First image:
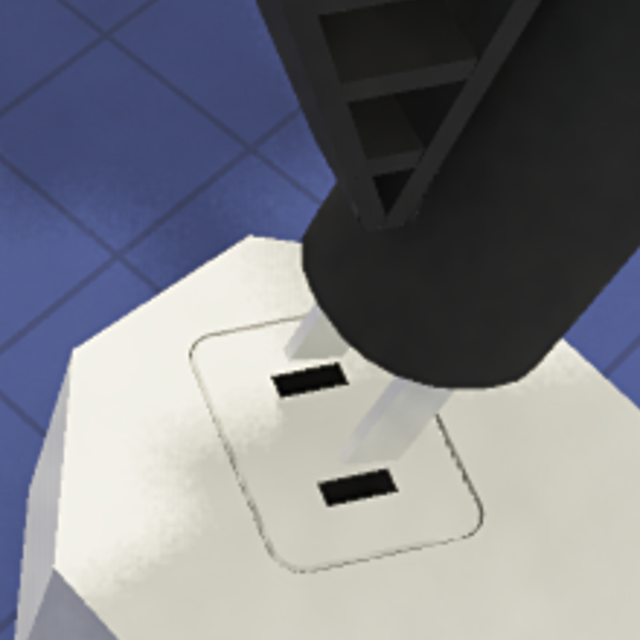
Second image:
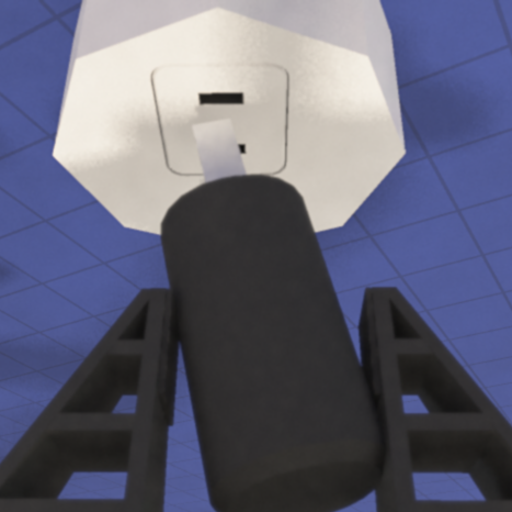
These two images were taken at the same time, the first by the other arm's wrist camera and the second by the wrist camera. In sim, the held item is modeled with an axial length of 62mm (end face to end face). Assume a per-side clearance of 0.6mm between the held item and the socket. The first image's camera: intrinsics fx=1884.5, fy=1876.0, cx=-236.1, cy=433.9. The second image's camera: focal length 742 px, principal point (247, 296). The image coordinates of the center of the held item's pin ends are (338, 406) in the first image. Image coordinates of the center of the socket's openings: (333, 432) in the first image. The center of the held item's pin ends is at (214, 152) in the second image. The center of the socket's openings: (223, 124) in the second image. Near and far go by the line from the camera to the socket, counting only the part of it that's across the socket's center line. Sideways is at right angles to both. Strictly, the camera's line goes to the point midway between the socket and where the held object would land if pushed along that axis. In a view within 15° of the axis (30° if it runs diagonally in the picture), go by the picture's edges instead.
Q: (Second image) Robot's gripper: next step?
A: Swing the held item's tail end 12 degrees left and 7 degrees away from the camera, pivoting on its leading end. Move the held item 1.4 mm right. Then push it straight in.
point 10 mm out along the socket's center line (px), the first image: (363, 381)
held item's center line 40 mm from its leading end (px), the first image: (560, 106)
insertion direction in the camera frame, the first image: [-0.02, 0.49, 0.87]
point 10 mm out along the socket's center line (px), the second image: (221, 170)
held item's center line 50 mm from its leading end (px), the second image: (282, 412)
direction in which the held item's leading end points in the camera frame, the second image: [-0.21, -0.80, 0.56]
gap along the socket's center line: 6.0 mm
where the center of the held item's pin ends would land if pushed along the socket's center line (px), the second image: (215, 125)
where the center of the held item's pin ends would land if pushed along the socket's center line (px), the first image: (320, 436)
